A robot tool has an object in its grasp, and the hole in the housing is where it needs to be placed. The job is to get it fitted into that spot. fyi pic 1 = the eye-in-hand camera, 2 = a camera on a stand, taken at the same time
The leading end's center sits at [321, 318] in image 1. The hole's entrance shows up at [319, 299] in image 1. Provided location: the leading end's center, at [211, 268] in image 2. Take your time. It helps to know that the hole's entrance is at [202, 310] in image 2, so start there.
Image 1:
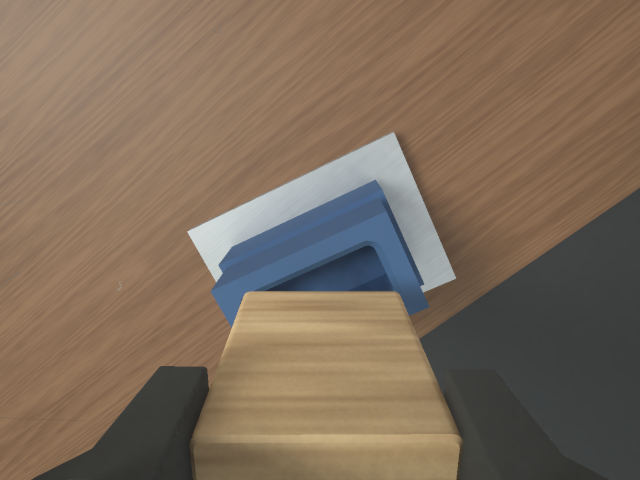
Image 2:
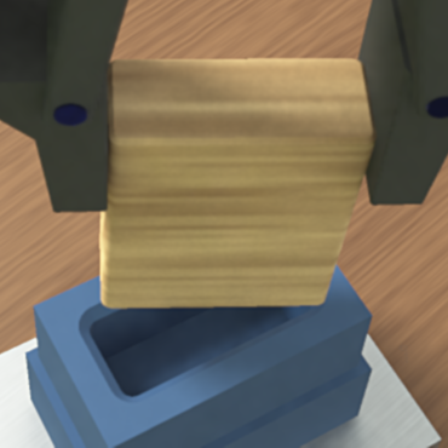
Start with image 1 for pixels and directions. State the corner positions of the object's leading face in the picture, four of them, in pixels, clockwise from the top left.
[246, 293], [397, 292], [394, 342], [249, 343]
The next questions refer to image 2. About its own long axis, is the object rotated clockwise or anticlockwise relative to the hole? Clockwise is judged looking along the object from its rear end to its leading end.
Clockwise
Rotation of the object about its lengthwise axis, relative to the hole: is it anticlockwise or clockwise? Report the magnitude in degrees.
Clockwise, 26°
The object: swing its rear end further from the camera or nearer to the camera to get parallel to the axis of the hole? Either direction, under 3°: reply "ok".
ok
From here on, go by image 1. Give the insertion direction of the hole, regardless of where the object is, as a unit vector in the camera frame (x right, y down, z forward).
[0.03, -0.27, 0.96]
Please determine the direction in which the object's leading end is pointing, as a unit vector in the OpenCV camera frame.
[-0.01, -0.30, 0.95]
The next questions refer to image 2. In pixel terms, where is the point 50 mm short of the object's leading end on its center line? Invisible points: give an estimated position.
[239, 107]
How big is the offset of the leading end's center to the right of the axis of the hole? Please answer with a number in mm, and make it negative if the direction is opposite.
0.8
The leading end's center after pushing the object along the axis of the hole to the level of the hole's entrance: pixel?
[207, 307]
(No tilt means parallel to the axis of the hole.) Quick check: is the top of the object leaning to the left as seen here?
No.
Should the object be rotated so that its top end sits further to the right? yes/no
no
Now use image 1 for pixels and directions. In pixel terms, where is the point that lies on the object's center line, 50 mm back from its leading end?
[326, 469]
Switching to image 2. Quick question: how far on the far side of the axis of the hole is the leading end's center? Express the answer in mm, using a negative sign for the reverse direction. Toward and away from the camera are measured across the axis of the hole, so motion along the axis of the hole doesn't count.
0.9
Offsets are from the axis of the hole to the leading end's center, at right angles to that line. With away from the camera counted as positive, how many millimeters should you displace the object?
-0.9 mm
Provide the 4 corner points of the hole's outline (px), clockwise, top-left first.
[84, 320], [272, 232], [319, 301], [127, 396]
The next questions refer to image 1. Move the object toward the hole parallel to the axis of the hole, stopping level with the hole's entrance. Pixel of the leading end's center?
[322, 296]
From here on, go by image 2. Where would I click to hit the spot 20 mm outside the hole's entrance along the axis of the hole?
[208, 255]
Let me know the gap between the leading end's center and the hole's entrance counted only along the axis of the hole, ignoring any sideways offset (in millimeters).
14.2 mm
